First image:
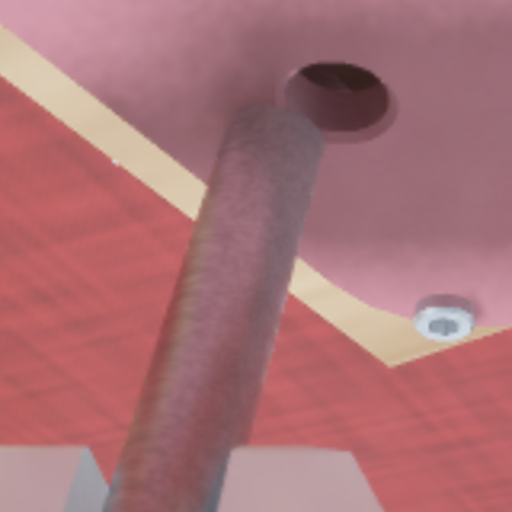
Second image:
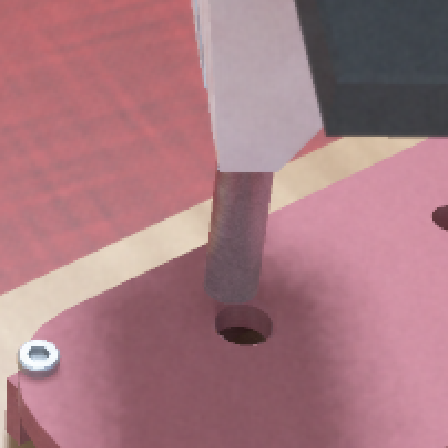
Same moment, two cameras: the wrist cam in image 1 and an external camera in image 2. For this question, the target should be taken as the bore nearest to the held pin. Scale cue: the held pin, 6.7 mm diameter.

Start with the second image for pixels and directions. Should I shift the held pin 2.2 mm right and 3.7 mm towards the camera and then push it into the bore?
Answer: Not yet. Swing the held pin's back end 6 degrees towards the camera, pivoting on its tip. Then make that move, and guide it straight in.
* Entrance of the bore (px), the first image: (336, 104)
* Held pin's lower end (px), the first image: (275, 138)
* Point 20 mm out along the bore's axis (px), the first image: (306, 363)
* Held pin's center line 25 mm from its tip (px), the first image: (177, 478)
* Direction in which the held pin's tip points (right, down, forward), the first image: [0.10, -0.78, 0.62]
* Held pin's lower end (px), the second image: (230, 286)
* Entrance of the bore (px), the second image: (244, 321)
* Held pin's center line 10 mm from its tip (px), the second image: (239, 219)
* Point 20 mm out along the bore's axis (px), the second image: (263, 194)
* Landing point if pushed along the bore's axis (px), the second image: (229, 297)
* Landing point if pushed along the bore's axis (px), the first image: (278, 117)
